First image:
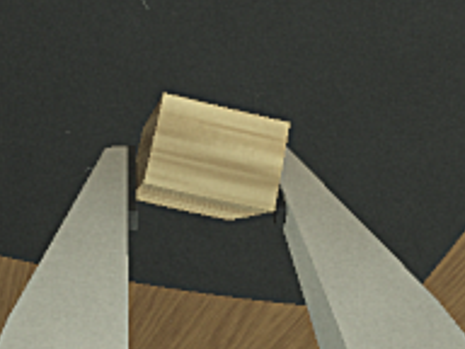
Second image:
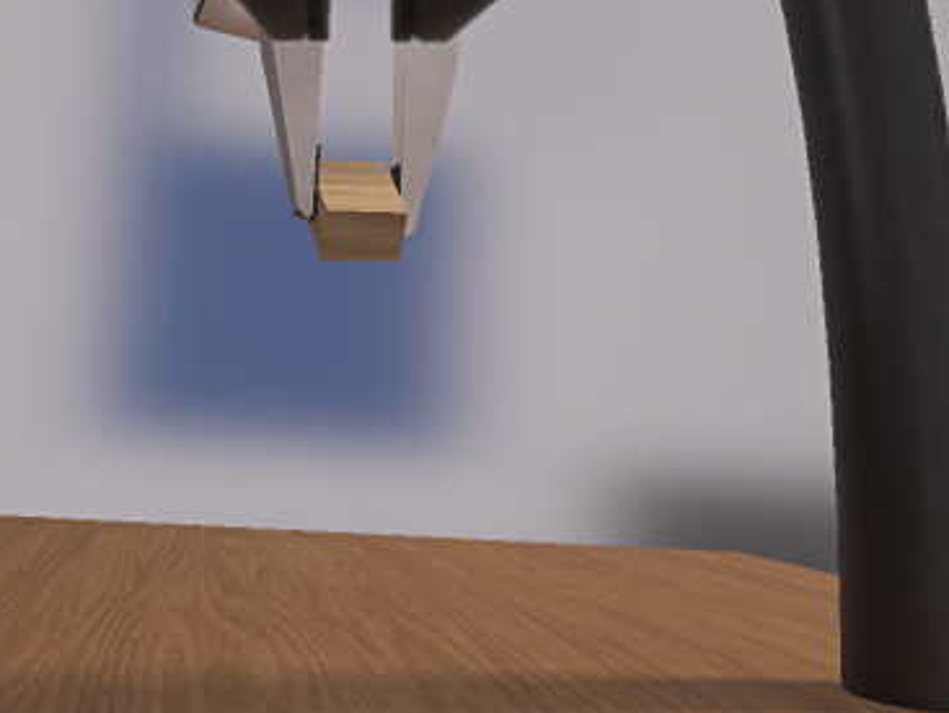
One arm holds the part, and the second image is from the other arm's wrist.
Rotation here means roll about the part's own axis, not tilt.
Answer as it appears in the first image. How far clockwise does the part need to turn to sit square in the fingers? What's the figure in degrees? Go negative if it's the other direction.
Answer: -13
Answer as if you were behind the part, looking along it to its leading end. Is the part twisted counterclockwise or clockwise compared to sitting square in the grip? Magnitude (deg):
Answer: Clockwise, 13°
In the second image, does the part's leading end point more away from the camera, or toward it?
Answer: Toward
